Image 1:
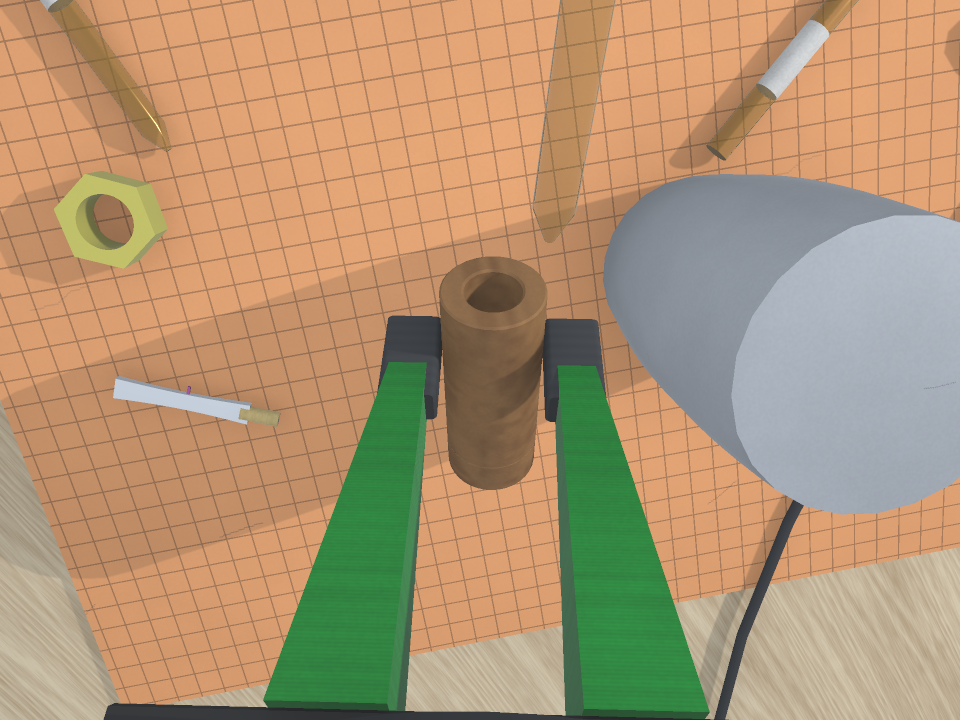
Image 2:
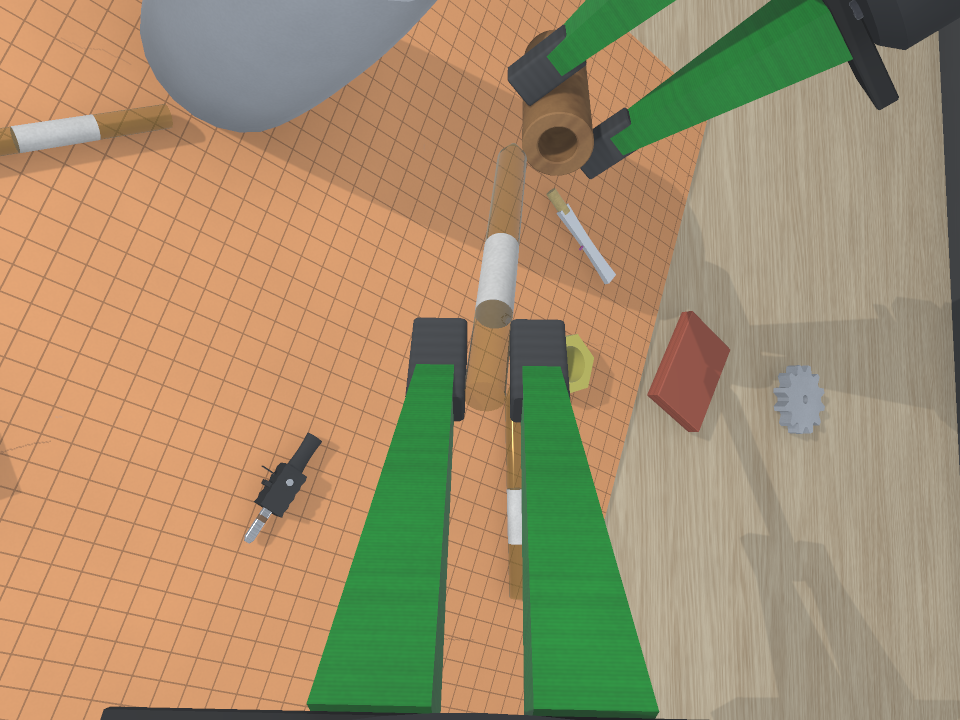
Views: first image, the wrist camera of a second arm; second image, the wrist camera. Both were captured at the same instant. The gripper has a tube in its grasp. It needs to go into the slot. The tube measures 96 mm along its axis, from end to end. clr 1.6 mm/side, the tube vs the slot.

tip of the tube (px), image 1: (549, 239)
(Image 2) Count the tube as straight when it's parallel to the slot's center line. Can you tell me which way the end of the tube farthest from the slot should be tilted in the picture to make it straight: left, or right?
Right
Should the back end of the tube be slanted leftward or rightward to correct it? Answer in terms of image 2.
It should be slanted rightward.
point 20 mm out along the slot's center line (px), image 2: (559, 185)
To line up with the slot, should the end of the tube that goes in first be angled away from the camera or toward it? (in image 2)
toward
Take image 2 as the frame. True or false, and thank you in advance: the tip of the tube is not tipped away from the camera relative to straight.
False
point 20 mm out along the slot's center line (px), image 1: (494, 203)
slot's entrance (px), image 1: (493, 290)
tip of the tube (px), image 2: (513, 146)
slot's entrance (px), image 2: (557, 145)
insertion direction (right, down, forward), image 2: [0.05, -0.73, 0.68]
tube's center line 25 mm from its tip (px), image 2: (508, 194)
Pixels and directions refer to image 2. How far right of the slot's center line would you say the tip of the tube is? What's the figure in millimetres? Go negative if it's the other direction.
-13
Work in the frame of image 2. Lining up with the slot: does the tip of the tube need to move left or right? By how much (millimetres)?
13 mm right
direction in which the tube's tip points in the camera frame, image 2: [0.09, -0.70, 0.71]
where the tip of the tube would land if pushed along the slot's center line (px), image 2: (514, 134)
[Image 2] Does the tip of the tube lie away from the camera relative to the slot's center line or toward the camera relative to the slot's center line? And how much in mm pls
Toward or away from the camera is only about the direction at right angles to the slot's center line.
4 mm toward
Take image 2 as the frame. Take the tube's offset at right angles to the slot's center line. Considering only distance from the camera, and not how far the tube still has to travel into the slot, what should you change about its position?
Move it farther from the camera
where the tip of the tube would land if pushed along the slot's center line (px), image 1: (547, 264)
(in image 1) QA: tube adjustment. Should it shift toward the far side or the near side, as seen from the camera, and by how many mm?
Near side, 8 mm
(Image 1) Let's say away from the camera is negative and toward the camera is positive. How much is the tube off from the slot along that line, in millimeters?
-8 mm
